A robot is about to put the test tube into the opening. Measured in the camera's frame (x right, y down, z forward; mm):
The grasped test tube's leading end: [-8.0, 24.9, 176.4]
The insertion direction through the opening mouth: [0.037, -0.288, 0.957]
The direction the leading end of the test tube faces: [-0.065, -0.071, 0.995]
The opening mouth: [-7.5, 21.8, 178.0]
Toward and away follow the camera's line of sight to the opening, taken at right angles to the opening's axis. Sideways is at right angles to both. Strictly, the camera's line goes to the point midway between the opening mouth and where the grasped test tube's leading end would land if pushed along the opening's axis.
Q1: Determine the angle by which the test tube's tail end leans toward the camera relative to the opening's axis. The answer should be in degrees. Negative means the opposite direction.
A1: 14

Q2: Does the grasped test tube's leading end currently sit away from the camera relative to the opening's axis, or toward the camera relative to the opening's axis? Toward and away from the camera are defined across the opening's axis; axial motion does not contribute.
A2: Away

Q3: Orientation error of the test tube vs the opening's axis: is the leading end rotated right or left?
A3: Left
